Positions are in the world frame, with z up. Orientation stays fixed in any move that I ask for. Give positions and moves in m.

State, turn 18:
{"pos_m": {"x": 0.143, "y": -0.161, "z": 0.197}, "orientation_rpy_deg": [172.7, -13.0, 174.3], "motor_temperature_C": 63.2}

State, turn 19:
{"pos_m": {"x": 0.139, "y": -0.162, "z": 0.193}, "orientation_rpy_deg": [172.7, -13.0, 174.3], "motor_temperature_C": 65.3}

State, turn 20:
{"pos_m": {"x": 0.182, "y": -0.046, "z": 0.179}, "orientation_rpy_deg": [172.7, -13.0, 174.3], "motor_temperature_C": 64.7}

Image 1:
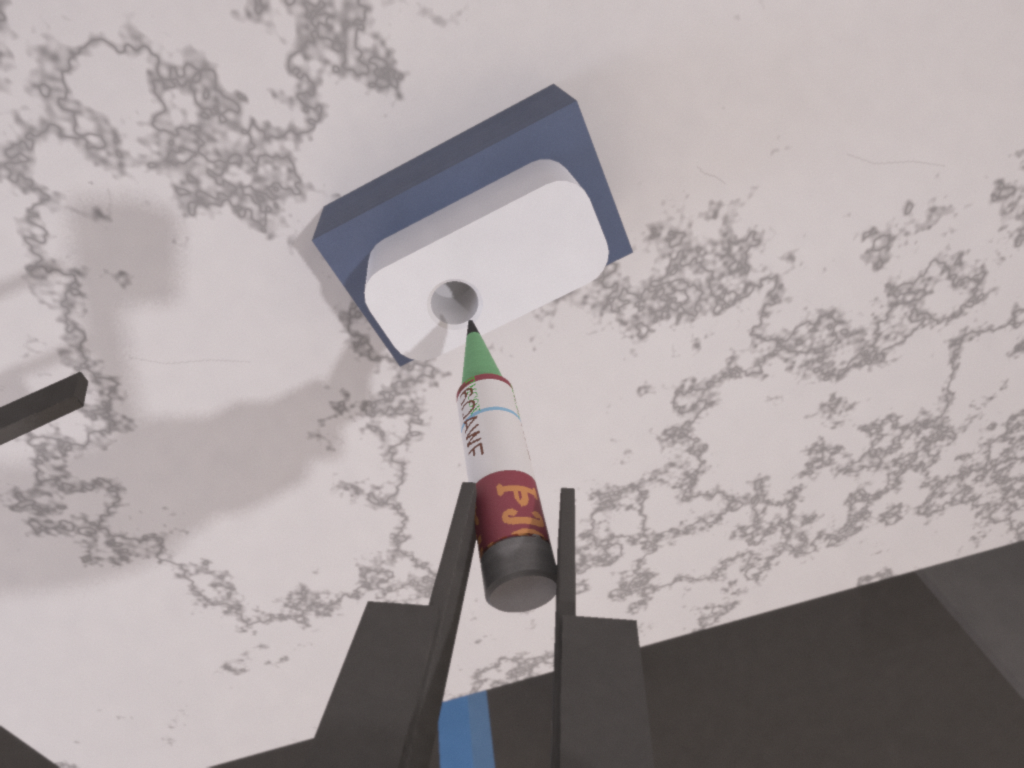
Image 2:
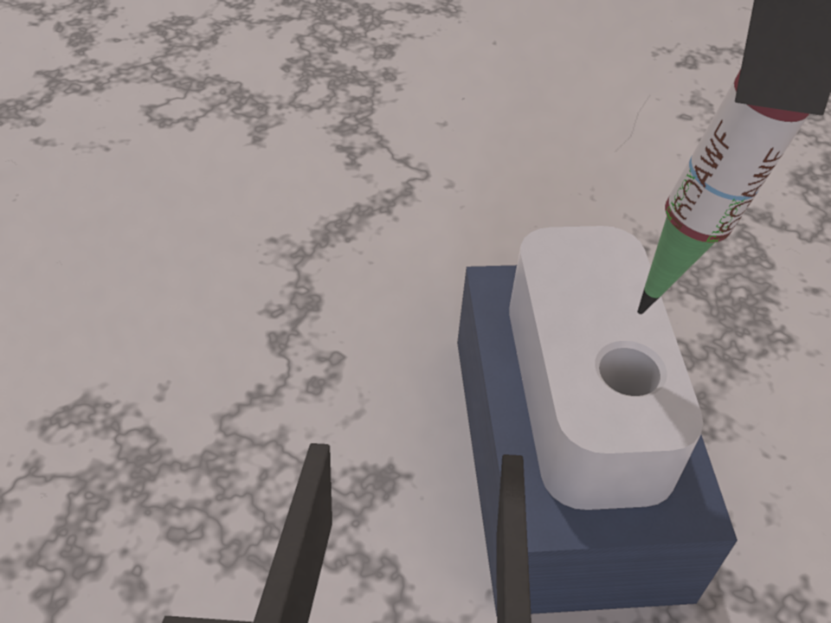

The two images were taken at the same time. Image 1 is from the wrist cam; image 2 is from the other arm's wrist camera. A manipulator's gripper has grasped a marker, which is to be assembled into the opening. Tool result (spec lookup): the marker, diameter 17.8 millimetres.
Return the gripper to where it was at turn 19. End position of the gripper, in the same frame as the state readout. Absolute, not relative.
{"x": 0.139, "y": -0.162, "z": 0.193}

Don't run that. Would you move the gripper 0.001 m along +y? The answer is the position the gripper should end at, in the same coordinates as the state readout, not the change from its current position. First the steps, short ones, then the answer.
Now at {"x": 0.182, "y": -0.046, "z": 0.179}
Move by {"x": 0.000, "y": 0.001, "z": 0.000}
x: 0.182 + 0.000 = 0.182
y: -0.046 + 0.001 = -0.045
z: 0.179 + 0.000 = 0.179
=> {"x": 0.182, "y": -0.045, "z": 0.179}

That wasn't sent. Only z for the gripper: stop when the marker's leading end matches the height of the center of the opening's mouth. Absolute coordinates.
{"x": 0.182, "y": -0.046, "z": 0.159}
